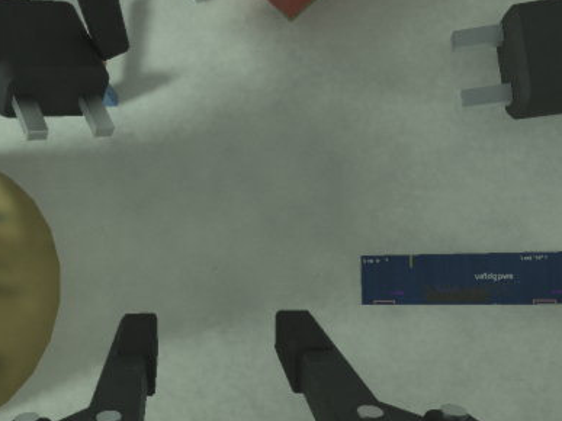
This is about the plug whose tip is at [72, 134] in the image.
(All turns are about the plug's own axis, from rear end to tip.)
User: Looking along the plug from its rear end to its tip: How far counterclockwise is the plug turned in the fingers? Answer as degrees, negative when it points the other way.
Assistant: +30
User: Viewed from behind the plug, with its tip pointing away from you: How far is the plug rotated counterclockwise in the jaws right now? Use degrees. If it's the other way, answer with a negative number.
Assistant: +30
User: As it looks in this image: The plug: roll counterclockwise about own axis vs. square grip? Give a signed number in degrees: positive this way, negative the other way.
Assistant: -30
